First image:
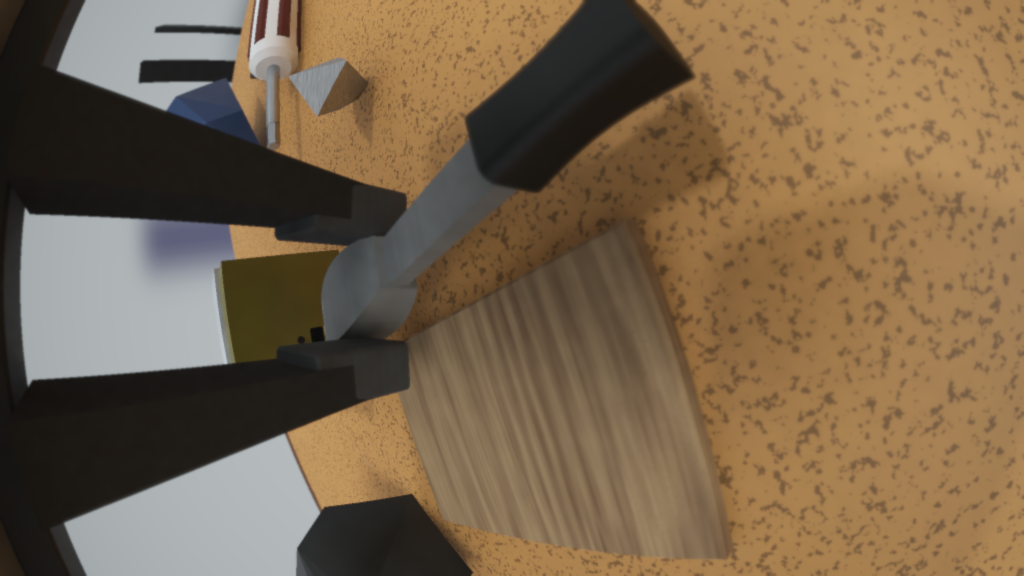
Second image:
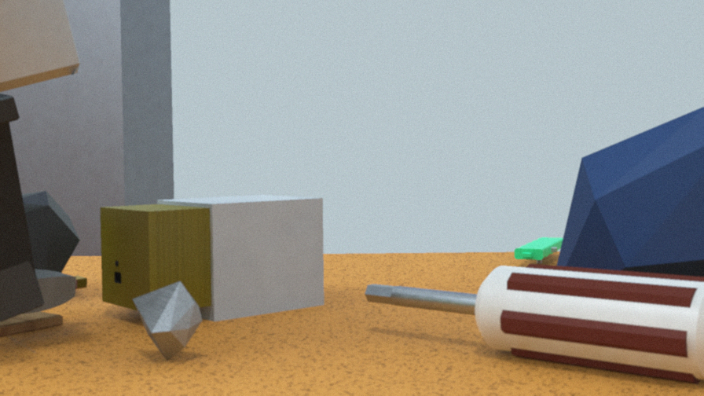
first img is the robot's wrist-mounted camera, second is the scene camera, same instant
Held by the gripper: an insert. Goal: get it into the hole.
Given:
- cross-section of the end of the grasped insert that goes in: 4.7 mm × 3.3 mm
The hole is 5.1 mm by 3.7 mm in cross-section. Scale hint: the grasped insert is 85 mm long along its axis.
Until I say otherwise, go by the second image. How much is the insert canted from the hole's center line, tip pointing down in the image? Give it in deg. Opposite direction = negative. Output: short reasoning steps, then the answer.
Tip at [82, 281]
10 mm back along its center line: [56, 285]
If it were straight, that would be at [51, 284]
The difference has a component of 1.4 px down in the image
At about 3.23 px/mm, that's 1.4 / 3.23 = 0.4 mm
Its back end leans asin(0.4 / 10) = 2° that way, so its tip points up in the image
So: -2

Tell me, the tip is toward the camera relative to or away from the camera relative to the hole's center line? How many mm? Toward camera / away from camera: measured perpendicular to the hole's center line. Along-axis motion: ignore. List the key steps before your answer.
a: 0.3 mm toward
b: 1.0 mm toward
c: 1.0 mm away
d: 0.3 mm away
The second image: tip at [82, 281], hole at [117, 277]
The first image: tip at [331, 333], hole at [317, 336]
Let g be the gap along the axis, d the offset away from the second image's camera, and s the offset downward in the second image
s ≈ 0.1 mm
In the second image it looks 11.0 mm out along the axis: 0.9 g + 0.43 d = 11.0
In the first image it looks -1.0 mm across the axis (down is positive): 0.93 d - 0.36 s = -1.0
Solving: g = 12.7 mm, d = -1.0 mm
So: b

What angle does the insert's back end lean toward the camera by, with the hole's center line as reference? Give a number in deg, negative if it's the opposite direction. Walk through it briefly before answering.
If it were straight, the insert would be seen about 66° from end-on
It's seen about 50° from end-on
Its back end leans 66 - 50 = 16° toward the camera, so its tip points away from the camera
So: 16
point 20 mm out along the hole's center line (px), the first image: [342, 338]
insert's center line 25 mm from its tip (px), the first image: [365, 294]
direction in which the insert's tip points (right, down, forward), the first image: [-0.62, 0.37, 0.70]
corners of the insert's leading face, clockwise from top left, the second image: [77, 275], [87, 277], [87, 287], [77, 285]
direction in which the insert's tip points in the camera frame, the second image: [0.55, -0.05, 0.83]
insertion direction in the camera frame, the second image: [0.76, -0.04, 0.65]
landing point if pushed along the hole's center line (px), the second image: [119, 277]
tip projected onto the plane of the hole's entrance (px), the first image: [316, 332]
